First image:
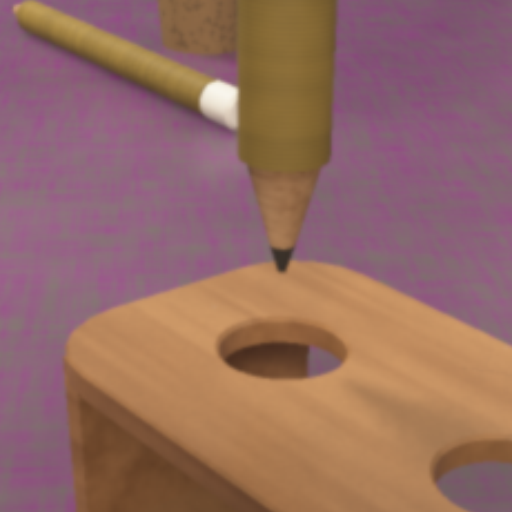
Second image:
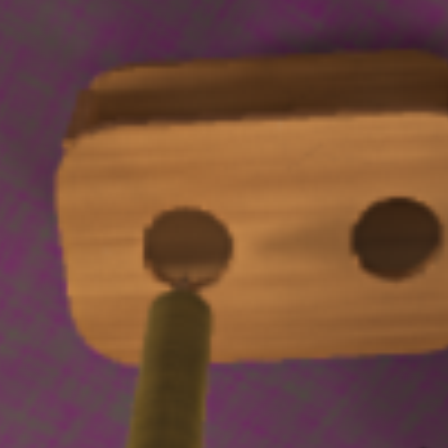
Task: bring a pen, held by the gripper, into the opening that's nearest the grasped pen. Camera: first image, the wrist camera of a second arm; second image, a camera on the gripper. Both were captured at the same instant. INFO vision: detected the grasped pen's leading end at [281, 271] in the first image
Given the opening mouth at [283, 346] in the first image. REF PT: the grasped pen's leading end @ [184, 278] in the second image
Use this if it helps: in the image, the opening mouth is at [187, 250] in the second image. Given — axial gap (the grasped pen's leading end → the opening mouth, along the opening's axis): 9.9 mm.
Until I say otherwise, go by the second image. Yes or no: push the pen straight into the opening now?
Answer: Yes. It's lined up and straight, so slide it straight in.
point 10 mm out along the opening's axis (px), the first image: [285, 269]
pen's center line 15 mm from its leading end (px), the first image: [284, 142]
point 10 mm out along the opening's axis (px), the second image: [185, 276]
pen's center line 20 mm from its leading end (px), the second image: [177, 337]
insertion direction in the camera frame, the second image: [-0.02, -0.49, 0.87]
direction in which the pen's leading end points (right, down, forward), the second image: [-0.02, -0.49, 0.87]
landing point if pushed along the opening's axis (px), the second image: [187, 252]
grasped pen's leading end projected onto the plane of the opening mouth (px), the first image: [280, 347]
